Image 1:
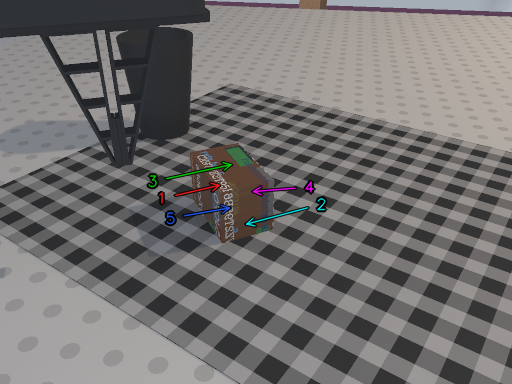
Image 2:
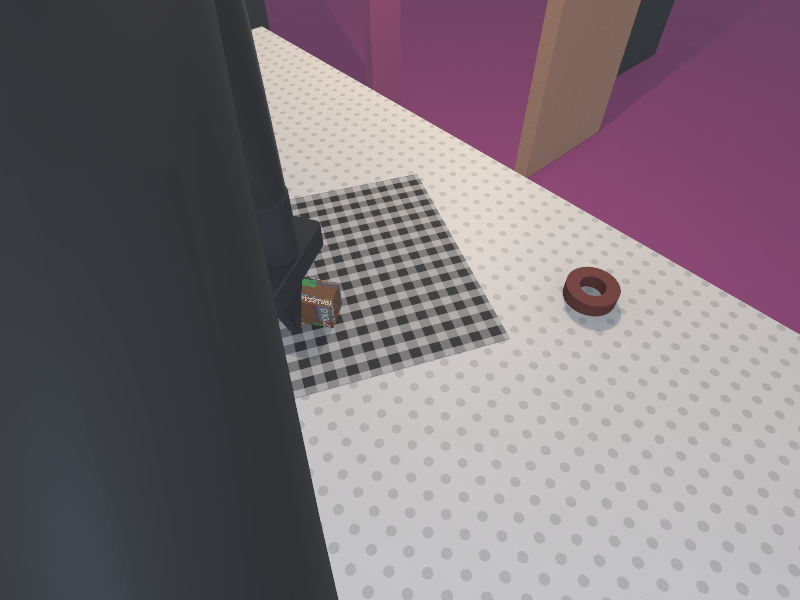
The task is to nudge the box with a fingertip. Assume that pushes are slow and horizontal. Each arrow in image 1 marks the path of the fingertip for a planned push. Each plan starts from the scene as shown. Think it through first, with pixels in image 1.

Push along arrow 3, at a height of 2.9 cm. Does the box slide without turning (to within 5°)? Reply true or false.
Center of mass: (230, 190)
Path: (166, 178) to (231, 164)
Looking along the push, its line passes 2.0 cm left of the center of mass.
Pushing on the left turns it clockwise.
Answer: false

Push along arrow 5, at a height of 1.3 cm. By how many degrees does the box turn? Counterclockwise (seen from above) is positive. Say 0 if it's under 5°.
Center of mass: (230, 190)
Path: (183, 215) to (229, 208)
Looking along the push, its line passes 1.2 cm right of the center of mass.
Pushing on the right turns it counterclockwise.
Answer: 28
